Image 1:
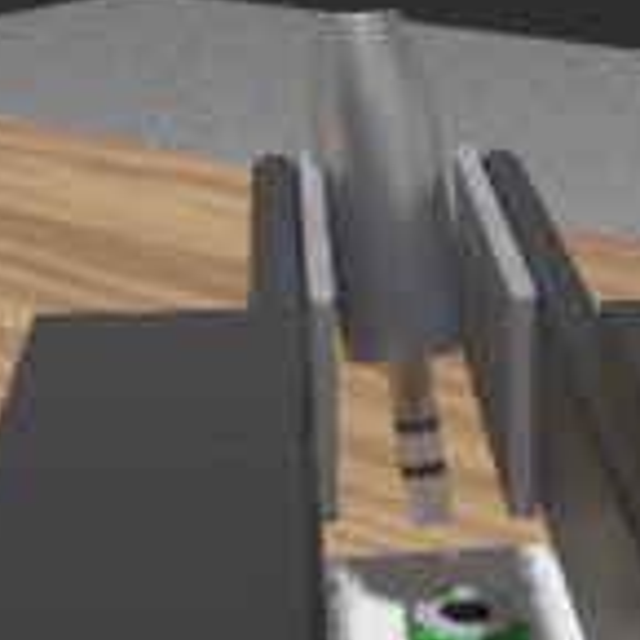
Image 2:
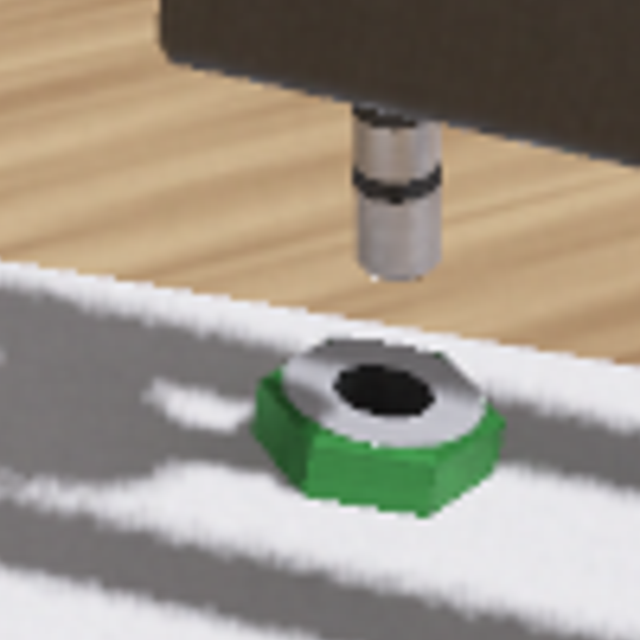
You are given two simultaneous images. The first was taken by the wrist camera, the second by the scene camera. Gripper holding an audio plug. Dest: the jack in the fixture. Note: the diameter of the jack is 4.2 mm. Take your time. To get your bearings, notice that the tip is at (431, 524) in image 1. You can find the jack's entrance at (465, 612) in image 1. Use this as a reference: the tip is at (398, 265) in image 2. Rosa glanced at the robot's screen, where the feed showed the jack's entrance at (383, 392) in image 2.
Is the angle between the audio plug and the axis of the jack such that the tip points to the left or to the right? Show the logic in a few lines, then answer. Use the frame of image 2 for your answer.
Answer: Tip at (398, 265)
10 mm back along its center line: (394, 55)
If it were straight, that would be at (438, 46)
The difference has a component of 41.2 px to the left
At about 25.54 px/mm, that's 41.2 / 25.54 = 1.6 mm
Its top leans asin(1.6 / 10) = 9° that way, so its tip points to the right
Final answer: Right
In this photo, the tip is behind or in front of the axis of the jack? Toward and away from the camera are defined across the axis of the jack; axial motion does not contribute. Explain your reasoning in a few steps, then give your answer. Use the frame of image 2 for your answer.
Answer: Image 2: tip at (398, 265), jack at (383, 392)
Image 1: tip at (431, 524), jack at (465, 612)
Let g be the gap along the axis, d the offset away from image 2's camera, and s the offset to the right in image 2
s ≈ -0.3 mm
In image 2 it looks 5.2 mm out along the axis: 0.86 g + 0.51 d = 5.2
In image 1 it looks -2.7 mm across the axis (right is positive): 0.98 d + 0.2 s = -2.7
Solving: g = 7.6 mm, d = -2.7 mm
Final answer: In front
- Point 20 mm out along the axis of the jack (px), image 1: (465, 373)
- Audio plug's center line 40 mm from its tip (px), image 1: (358, 22)
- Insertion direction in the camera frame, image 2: [-0.12, 0.86, 0.50]
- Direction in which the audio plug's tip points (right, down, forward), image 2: [0.06, 0.81, 0.58]
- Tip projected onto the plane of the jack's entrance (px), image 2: (370, 424)
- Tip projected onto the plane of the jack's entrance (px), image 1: (431, 612)
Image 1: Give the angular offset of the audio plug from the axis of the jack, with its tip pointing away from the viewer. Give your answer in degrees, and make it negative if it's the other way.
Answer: -8
